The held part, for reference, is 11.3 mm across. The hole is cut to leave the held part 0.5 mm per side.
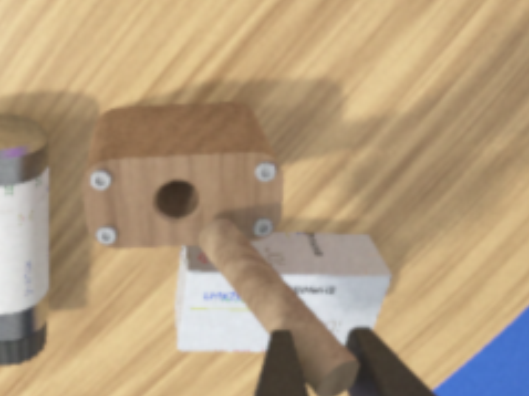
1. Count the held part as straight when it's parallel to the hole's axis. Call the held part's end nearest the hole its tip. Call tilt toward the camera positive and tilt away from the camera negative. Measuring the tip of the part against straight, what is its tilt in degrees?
+4°
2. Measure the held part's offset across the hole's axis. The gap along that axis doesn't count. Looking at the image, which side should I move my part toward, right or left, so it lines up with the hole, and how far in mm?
Left, 9.3 mm
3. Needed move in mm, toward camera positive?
11.0 mm
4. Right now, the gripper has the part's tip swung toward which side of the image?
Left
